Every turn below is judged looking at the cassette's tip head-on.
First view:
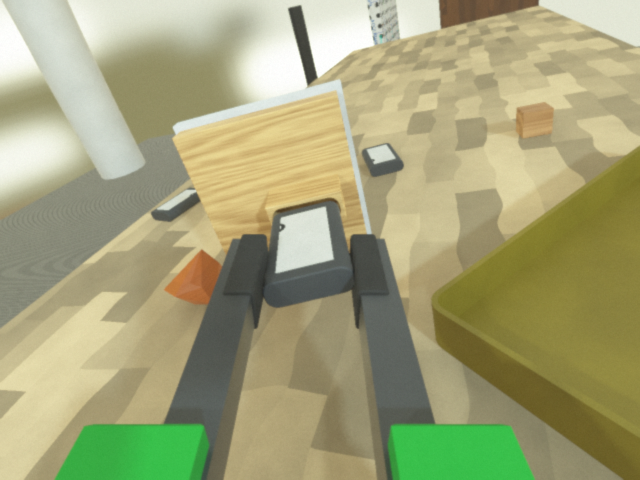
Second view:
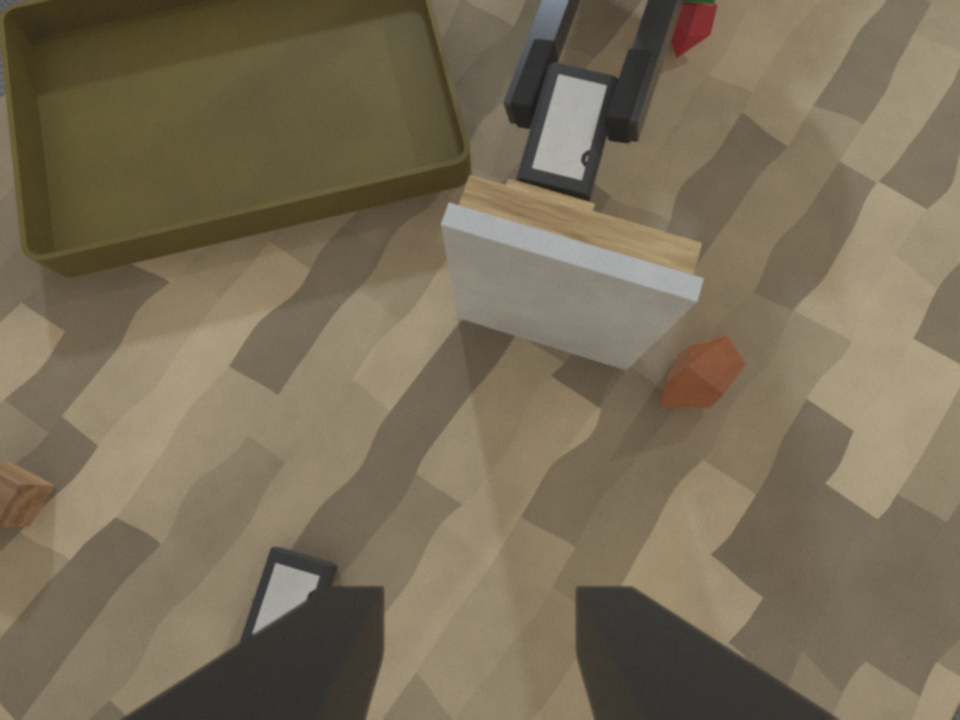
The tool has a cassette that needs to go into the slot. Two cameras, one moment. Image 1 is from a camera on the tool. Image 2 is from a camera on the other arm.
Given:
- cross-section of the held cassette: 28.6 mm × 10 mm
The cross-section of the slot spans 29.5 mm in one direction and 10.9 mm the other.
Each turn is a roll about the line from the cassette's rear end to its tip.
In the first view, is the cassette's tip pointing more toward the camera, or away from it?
Away

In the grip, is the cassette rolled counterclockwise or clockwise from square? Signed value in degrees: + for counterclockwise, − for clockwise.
-14
